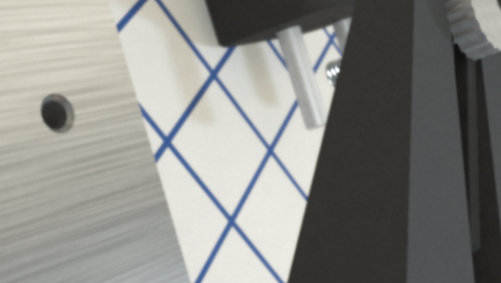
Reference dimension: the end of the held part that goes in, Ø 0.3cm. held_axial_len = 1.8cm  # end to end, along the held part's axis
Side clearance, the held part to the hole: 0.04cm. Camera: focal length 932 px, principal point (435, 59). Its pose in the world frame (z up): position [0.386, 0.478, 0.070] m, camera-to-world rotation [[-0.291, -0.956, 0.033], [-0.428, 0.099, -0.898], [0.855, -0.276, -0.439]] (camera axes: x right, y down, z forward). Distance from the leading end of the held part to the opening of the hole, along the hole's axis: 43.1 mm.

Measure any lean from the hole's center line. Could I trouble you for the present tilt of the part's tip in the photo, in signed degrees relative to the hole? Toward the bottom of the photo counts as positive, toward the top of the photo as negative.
+2.8°

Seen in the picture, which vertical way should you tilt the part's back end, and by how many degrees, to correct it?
Down, 2.8°

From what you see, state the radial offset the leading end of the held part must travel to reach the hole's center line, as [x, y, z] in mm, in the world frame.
[6.7, -4.4, 0.0]

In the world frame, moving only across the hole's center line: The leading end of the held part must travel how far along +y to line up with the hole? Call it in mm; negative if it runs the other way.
-4.4

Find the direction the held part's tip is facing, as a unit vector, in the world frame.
[-0.05, 0.04, -1.00]

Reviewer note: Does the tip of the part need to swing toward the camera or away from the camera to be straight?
The tip needs to swing 2.5° away from the camera.

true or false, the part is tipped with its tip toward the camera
true

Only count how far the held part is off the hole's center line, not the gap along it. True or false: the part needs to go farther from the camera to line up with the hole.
True

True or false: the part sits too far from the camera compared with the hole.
False
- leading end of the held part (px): (333, 75)
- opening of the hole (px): (58, 113)
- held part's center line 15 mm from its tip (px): (463, 24)
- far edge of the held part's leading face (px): (340, 72)
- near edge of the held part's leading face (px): (326, 78)
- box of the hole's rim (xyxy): [45, 98, 70, 128]
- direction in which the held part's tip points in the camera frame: [-0.86, 0.33, 0.40]
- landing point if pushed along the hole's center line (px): (44, 171)
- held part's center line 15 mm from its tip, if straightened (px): (463, 32)
